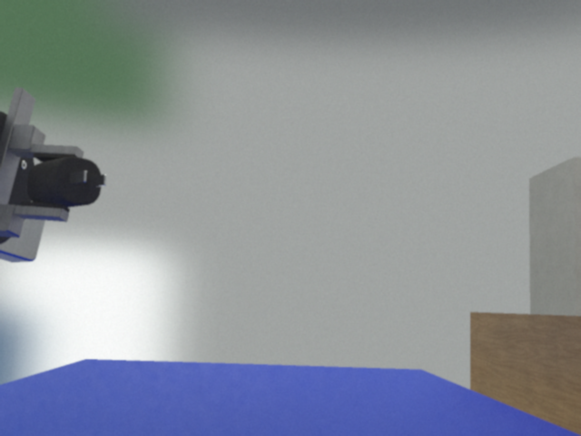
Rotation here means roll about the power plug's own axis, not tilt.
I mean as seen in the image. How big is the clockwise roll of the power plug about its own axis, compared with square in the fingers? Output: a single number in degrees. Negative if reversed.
-11

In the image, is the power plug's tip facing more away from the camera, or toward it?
Toward
